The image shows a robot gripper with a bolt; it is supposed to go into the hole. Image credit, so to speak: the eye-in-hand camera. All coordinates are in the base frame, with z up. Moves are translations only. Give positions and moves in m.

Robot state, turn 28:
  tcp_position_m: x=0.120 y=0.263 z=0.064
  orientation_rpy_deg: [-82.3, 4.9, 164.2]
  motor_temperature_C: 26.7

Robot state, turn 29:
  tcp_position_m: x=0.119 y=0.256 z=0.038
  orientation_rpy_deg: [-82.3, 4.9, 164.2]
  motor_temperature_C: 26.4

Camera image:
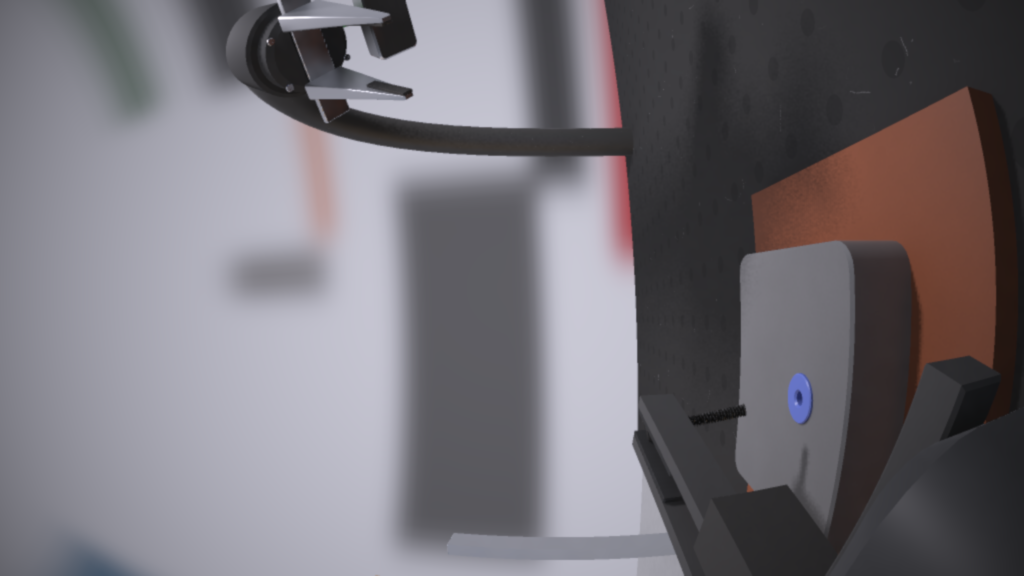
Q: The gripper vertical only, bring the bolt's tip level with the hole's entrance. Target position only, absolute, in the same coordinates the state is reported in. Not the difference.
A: x=0.119 y=0.256 z=0.018
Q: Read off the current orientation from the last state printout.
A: [-82.3, 4.9, 164.2]
